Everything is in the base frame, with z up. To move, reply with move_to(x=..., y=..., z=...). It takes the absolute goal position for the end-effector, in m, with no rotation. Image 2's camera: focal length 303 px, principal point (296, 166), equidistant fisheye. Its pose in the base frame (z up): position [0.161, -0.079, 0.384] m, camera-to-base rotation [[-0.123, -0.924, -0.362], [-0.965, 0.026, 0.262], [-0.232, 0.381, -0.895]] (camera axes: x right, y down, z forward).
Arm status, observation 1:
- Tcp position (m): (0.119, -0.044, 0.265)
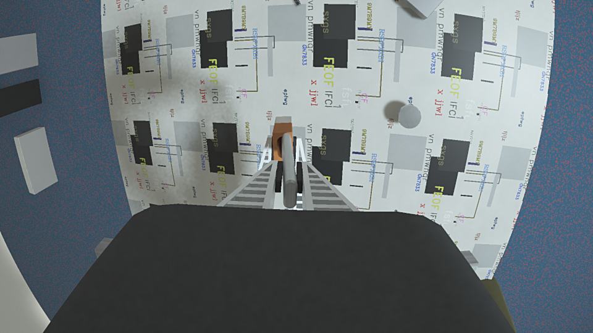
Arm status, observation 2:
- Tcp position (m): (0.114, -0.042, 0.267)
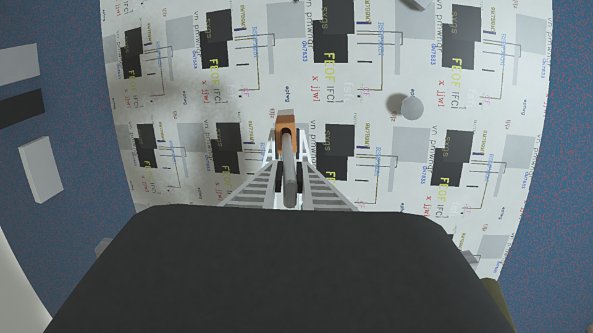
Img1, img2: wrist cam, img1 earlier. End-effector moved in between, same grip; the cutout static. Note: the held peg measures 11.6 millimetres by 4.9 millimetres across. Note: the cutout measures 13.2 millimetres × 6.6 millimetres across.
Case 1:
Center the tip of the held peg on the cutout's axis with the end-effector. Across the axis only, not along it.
move_to(x=0.116, y=-0.042, z=0.267)
